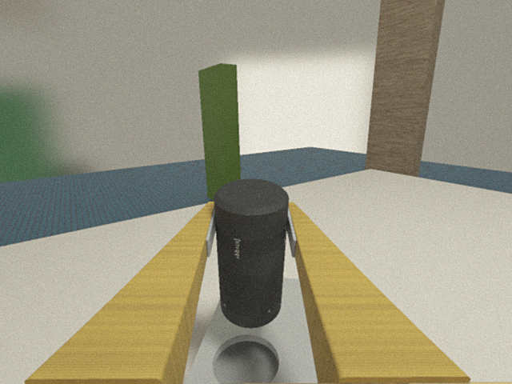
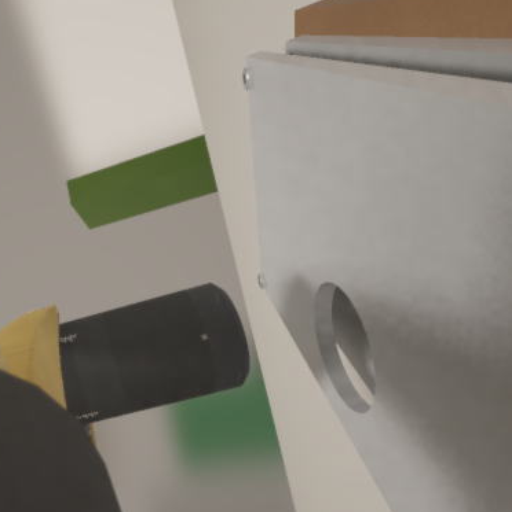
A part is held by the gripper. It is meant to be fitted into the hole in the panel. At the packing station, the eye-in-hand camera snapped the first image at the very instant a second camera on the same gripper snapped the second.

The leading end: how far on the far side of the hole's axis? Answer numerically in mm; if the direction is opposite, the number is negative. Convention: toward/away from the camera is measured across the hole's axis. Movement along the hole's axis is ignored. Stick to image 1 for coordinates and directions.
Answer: 12.7
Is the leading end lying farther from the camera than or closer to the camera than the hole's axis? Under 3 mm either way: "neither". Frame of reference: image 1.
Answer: farther
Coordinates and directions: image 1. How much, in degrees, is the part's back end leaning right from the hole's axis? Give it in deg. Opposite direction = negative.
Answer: 1.3
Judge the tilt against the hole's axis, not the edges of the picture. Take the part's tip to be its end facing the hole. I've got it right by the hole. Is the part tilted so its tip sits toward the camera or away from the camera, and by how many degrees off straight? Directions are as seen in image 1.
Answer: Tip away from the camera, 9.9°
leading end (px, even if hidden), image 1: (250,304)
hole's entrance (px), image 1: (245,360)
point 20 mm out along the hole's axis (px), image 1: (244,329)
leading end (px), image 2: (229,332)
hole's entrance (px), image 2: (340,346)
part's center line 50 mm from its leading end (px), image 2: (71,373)
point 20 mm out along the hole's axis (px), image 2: (258,361)
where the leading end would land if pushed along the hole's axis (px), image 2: (319,314)
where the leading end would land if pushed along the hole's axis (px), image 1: (252,340)
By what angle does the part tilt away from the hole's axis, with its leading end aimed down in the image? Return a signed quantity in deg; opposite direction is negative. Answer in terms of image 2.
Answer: -3.8
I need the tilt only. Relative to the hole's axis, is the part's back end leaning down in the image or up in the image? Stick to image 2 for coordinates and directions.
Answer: down
